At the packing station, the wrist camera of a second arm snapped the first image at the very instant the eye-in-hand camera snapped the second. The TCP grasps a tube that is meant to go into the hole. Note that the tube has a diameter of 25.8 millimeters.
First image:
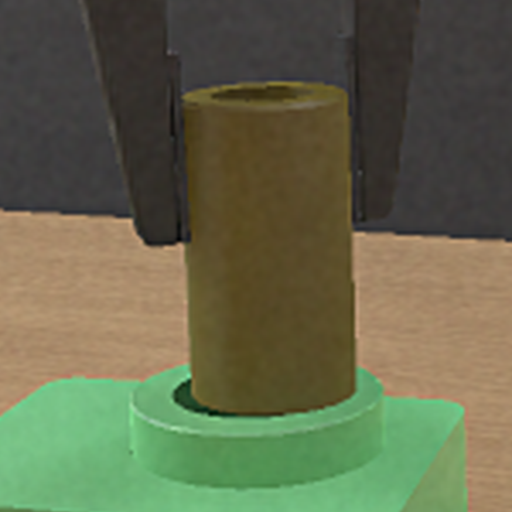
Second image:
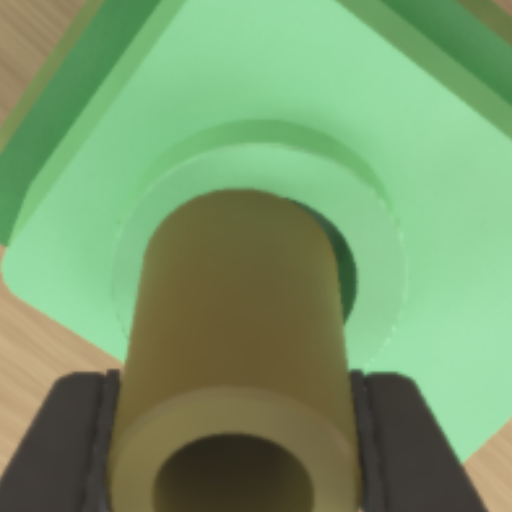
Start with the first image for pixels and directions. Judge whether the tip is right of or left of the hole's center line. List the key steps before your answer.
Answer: Tip at [274, 388], hole at [255, 390]
Gap along the axis ≈ 0.3 mm
Pushed straight in, it lands at [274, 390]
Its miss has a component of 18.4 px right
Scale that way ≈ 6.43 px/mm
Offset = 18.4 / 6.43 = 2.9 mm
Answer: right
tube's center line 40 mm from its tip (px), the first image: [264, 134]
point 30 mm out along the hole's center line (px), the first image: [246, 202]
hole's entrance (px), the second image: [258, 285]
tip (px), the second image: [239, 278]
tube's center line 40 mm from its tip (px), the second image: [234, 461]
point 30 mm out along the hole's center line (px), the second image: [262, 413]
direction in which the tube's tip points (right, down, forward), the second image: [0.01, -0.55, 0.84]
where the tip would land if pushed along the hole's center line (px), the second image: [239, 277]
